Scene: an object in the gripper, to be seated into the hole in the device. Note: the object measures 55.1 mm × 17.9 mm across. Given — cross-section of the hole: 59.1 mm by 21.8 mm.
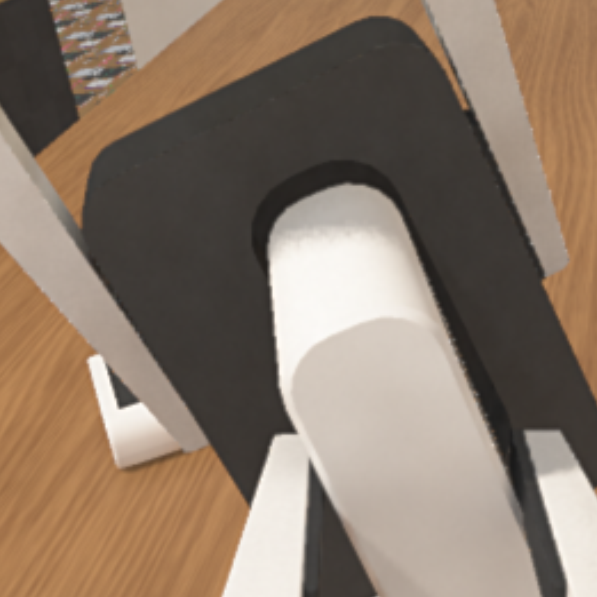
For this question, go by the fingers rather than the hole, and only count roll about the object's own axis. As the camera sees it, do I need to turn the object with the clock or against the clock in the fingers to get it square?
with
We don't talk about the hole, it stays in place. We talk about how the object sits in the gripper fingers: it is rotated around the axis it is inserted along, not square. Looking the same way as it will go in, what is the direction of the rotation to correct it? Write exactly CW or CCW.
CW
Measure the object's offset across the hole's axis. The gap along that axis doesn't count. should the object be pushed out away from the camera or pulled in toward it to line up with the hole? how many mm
pushed out away from the camera, 2.6 mm
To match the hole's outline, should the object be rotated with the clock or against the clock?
against
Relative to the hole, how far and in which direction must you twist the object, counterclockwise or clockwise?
Twist it 3.2° counterclockwise.
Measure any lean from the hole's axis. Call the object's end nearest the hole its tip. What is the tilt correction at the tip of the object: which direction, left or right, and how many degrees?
Left, 1.9°
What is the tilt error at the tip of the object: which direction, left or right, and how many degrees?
Right, 1.9°
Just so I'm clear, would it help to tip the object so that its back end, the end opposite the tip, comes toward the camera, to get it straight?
No
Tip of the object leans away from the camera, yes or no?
Yes
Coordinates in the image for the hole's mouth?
(388, 340)
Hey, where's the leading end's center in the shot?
(393, 366)
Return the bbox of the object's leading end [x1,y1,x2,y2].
[277, 191, 498, 523]
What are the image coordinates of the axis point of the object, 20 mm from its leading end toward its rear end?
(415, 445)
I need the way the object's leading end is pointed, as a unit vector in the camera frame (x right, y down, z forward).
[-0.12, -0.31, 0.94]
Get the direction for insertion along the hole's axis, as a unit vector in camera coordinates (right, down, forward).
[-0.16, -0.33, 0.93]
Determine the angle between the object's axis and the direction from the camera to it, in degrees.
29.1
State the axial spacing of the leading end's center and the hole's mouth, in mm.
11.3
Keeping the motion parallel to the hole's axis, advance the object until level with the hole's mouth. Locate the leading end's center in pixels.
(379, 327)
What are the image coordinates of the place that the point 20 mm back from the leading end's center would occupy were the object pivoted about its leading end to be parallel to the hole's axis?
(422, 448)
